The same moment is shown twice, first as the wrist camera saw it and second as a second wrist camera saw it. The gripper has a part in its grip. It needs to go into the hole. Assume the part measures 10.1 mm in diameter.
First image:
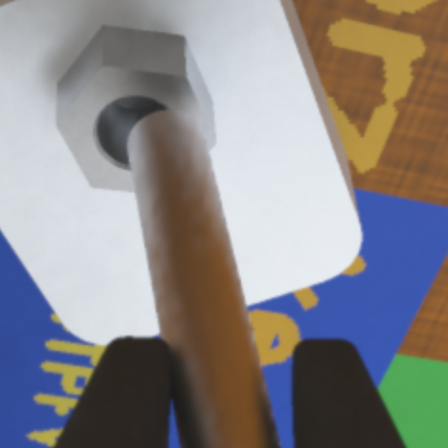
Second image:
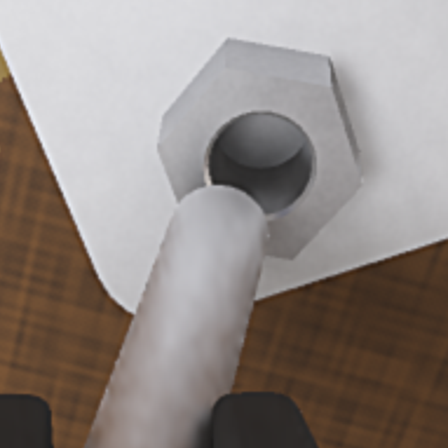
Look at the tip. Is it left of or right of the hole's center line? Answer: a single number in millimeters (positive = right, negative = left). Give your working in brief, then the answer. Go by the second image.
Tip at [219, 233], hole at [259, 167]
Gap along the axis ≈ 8.0 mm
Pushed straight in, it lands at [221, 202]
Its miss has a component of 36.7 px left
Scale that way ≈ 9.68 px/mm
Offset = 36.7 / 9.68 = 3.8 mm
So: -3.8
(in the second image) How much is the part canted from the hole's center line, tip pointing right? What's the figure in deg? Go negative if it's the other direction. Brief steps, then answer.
Tip at [219, 233]
30 mm back along its center line: [174, 375]
If it were straight, that would be at [208, 376]
The difference has a component of 34.1 px left
At about 11.66 px/mm, that's 34.1 / 11.66 = 2.9 mm
Its tail end leans asin(2.9 / 30) = 6° that way, so its tip points right
So: 6
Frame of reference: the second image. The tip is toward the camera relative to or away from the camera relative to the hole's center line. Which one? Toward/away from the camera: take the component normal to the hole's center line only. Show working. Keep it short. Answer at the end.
The second image: tip at [219, 233], hole at [259, 167]
The first image: tip at [166, 145], hole at [137, 134]
Let g be the gap along the axis, d the offset away from the second image's camera, and s the offset to the right in the second image
s ≈ -3.8 mm
In the second image it looks 6.4 mm out along the axis: 0.36 g + 0.93 d + 0.03 s = 6.4
In the first image it looks 1.3 mm out along the axis: 0.57 g - 0.82 d + 0.01 s = 1.3
Solving: g = 8.0 mm, d = 3.9 mm
So: away
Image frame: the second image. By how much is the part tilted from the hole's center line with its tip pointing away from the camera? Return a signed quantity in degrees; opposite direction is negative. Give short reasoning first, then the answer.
Tip at [219, 233]
30 mm back along its center line: [174, 375]
If it were straight, that would be at [208, 376]
The difference has a component of 1.6 px away from the camera
At about 10.43 px/mm, that's 1.6 / 10.43 = 0.2 mm
Its tail end leans asin(0.2 / 30) = 0° that way
So: 0
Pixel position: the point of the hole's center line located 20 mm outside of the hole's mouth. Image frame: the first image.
[139, 231]
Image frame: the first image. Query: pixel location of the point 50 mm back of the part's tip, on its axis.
[228, 437]
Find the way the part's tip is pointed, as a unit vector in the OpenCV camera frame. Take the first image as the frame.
[-0.16, -0.78, 0.60]
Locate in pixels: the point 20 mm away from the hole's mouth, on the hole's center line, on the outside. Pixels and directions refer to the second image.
[257, 248]
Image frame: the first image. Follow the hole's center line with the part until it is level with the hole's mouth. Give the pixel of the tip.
[165, 108]
